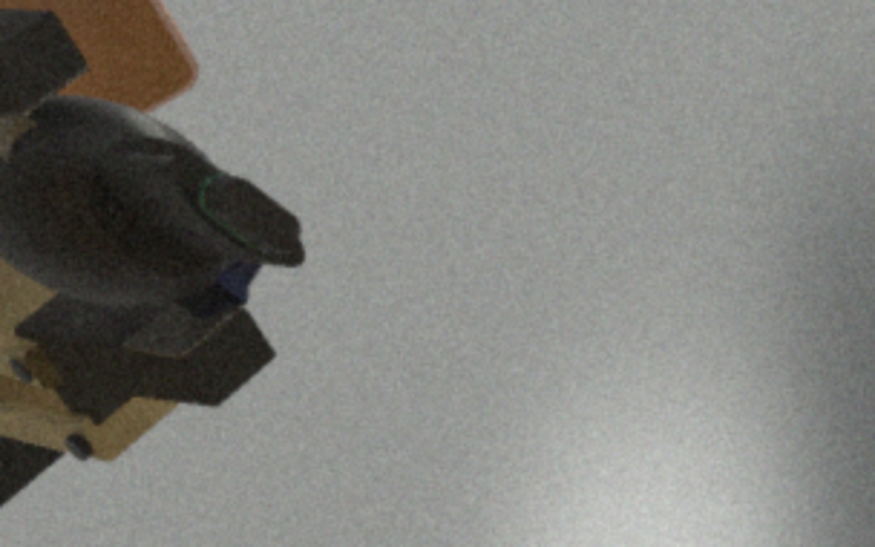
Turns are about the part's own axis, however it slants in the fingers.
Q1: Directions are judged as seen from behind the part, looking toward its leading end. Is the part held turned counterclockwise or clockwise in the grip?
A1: clockwise
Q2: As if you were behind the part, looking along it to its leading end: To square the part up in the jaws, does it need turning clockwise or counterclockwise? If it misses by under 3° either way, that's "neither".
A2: counterclockwise
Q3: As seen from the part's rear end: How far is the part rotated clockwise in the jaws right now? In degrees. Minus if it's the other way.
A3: +20
